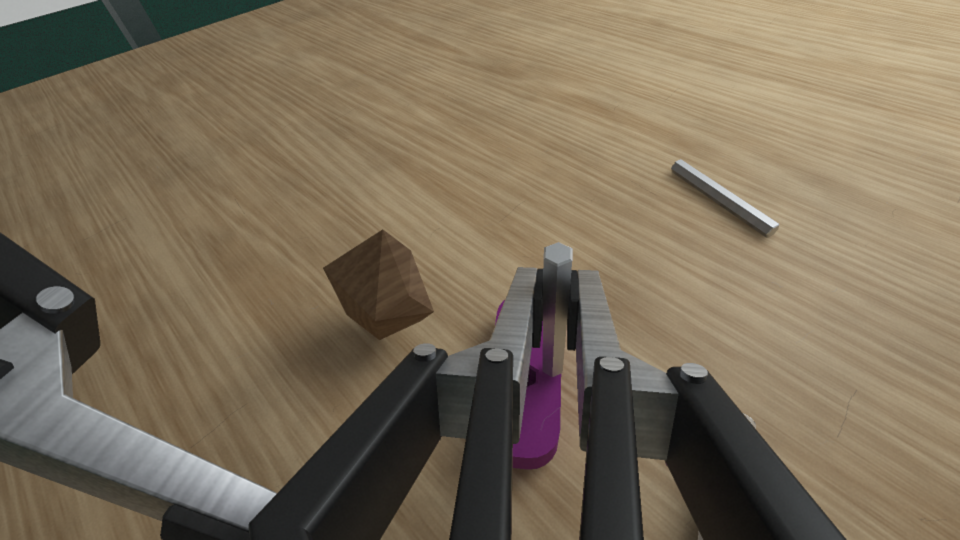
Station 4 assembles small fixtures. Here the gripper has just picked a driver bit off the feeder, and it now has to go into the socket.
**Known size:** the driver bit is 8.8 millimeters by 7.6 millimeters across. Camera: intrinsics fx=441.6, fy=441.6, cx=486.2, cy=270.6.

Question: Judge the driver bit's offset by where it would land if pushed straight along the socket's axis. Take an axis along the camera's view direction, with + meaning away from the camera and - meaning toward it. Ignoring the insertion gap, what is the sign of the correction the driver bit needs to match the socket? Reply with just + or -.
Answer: -

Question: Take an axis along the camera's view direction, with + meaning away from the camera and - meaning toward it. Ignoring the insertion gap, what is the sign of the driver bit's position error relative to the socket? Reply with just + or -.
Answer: +

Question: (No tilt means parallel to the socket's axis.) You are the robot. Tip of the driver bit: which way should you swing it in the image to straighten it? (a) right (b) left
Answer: b

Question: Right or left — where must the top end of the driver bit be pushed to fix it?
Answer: It must be pushed to the right.

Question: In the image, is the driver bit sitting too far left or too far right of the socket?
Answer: Right

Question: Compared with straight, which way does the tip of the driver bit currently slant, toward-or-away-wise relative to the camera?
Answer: Away from the camera
